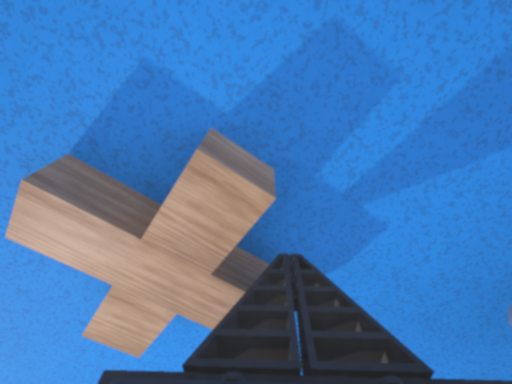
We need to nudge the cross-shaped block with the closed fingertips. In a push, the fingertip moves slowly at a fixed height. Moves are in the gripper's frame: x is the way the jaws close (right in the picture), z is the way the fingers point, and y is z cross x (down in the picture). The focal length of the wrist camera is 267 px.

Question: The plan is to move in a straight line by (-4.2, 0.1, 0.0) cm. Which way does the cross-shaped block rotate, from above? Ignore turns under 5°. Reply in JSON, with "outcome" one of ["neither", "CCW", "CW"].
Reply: {"outcome": "neither"}
